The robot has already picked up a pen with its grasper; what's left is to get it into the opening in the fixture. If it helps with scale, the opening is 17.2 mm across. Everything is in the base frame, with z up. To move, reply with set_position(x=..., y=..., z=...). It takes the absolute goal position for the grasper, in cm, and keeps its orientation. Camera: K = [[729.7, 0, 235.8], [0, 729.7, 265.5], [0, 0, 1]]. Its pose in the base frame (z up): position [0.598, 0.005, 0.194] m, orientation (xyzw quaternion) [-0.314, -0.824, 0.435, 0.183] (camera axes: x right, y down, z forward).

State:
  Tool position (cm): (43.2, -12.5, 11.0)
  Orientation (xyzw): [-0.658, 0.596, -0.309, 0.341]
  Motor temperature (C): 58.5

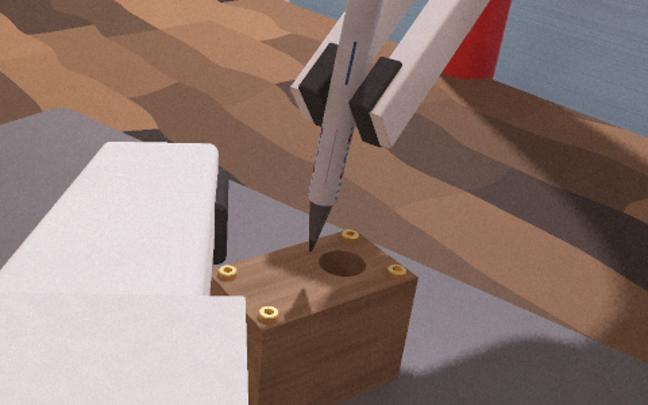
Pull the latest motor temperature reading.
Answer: 58.5 C

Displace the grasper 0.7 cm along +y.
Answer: set_position(x=43.2, y=-11.8, z=11.0)
